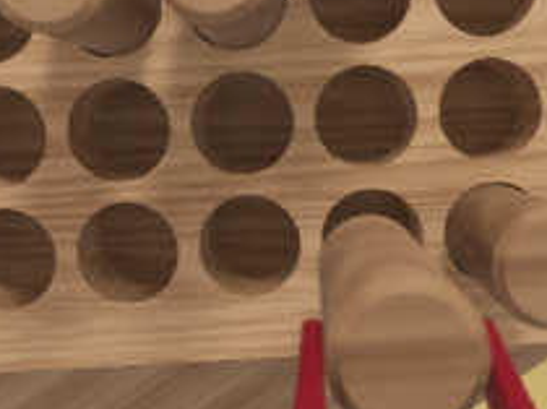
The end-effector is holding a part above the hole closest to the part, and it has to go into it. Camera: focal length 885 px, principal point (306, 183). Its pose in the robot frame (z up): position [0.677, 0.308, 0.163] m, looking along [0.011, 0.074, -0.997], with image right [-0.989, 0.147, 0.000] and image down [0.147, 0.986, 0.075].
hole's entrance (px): (372, 239)
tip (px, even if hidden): (368, 264)
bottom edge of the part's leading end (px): (368, 306)
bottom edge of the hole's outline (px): (372, 290)
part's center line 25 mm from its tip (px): (380, 292)
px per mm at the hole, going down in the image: 5.1
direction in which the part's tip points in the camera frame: [0.00, -0.07, 1.00]
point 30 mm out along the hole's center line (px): (386, 265)

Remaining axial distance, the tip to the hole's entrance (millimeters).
Unclear from nearly end-on: roughly 0 to 18 mm. A look from the side would settle it.
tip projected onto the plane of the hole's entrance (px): (364, 253)

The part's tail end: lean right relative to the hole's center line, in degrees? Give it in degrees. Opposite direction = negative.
0.0

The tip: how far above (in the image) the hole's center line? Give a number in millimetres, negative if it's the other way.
-3

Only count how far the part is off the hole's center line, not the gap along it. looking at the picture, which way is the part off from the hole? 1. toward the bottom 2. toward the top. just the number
1

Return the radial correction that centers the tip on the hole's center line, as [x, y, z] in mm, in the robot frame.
[-2.0, -2.6, 0.0]

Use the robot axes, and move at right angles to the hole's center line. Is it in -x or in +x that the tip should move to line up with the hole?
-x

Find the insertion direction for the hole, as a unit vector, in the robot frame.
[0.00, 0.00, -1.00]

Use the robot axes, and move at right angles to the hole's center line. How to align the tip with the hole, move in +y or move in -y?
-y

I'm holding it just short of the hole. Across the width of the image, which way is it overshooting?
To the left.
